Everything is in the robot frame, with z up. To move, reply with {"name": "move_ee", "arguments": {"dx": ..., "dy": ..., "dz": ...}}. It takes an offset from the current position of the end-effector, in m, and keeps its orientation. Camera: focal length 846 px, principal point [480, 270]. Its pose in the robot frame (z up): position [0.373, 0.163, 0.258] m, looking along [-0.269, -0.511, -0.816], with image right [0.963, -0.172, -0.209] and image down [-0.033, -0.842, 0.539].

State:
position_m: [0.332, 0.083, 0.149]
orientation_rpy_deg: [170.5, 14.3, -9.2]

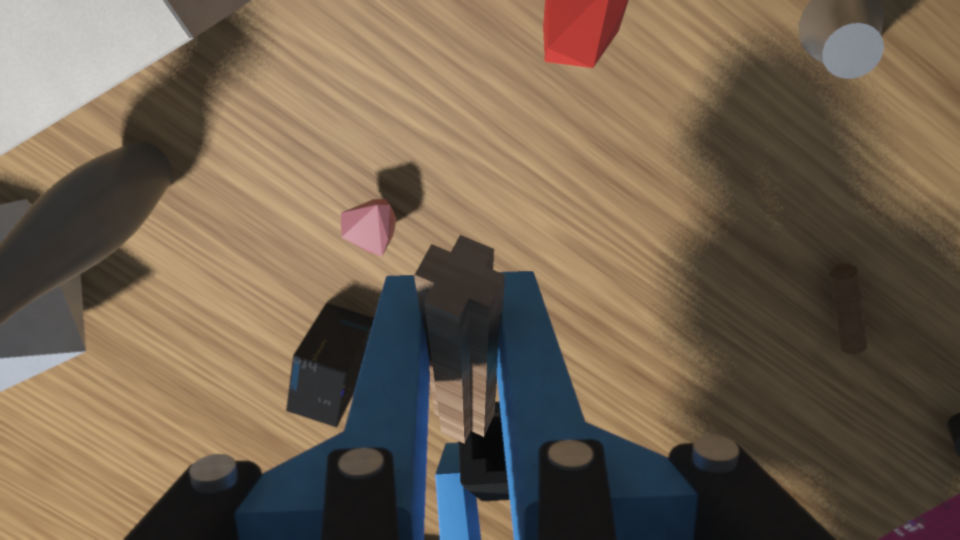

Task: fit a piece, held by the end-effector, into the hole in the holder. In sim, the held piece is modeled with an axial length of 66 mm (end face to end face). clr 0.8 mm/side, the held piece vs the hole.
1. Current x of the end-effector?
0.332
